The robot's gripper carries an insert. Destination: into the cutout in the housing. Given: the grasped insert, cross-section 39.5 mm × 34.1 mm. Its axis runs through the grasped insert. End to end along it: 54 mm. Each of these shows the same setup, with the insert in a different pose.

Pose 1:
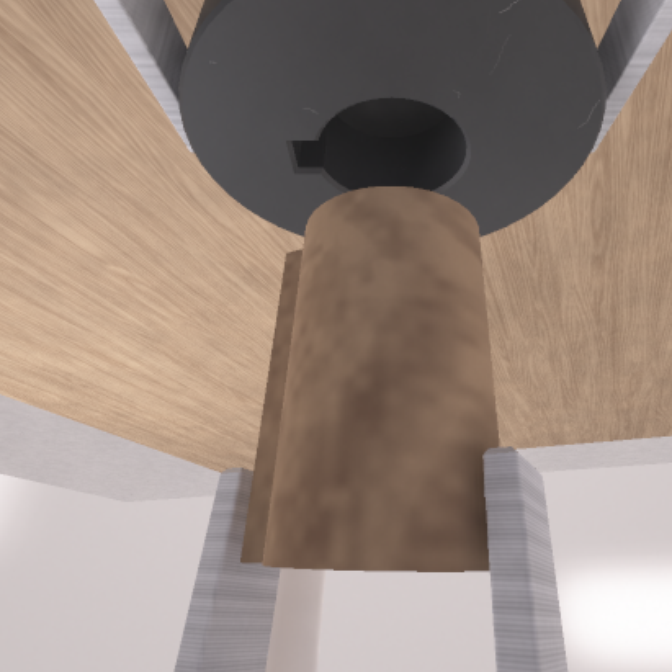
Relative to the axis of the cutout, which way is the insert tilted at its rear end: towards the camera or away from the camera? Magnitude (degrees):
0°

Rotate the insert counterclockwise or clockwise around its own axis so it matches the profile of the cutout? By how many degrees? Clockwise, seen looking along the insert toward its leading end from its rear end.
26° clockwise
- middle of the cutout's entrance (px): (392, 157)

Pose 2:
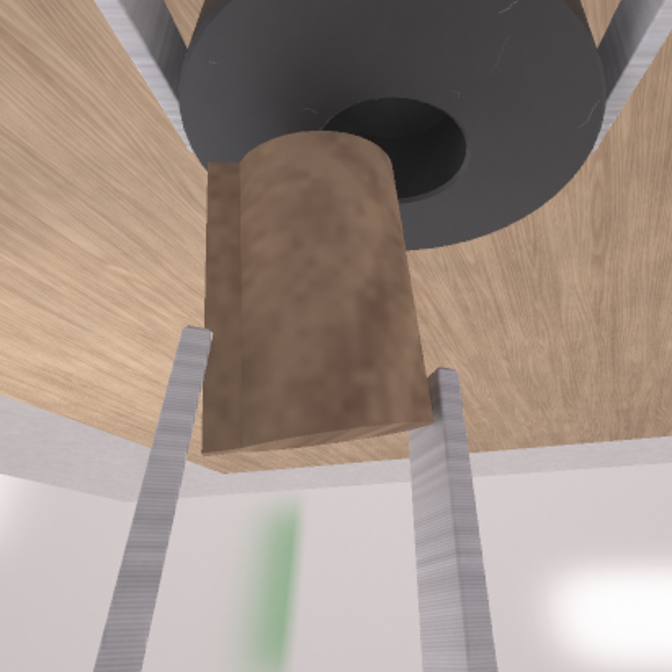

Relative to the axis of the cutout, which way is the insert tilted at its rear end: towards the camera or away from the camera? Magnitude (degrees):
7° away

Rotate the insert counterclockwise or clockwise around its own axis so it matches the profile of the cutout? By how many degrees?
17° counterclockwise
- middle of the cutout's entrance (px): (392, 157)

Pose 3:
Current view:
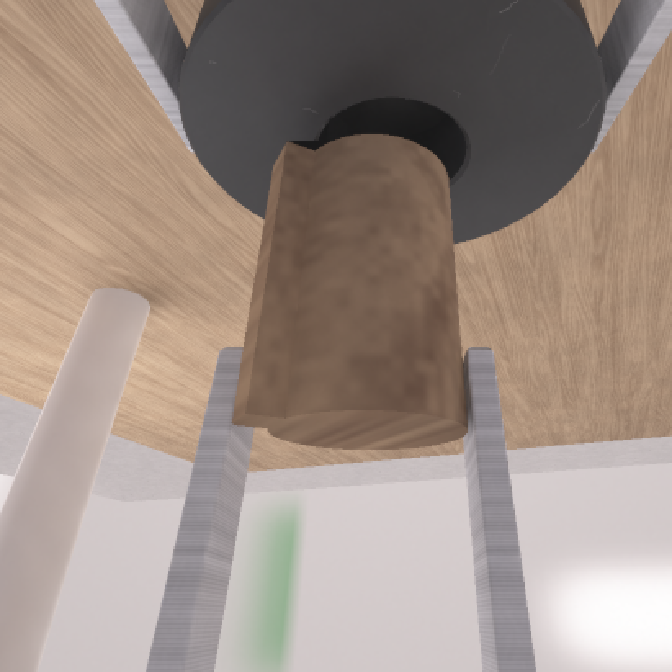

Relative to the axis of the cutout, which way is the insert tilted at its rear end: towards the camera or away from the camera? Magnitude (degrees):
0°

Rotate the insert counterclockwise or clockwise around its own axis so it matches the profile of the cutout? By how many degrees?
29° counterclockwise
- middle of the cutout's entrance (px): (392, 157)
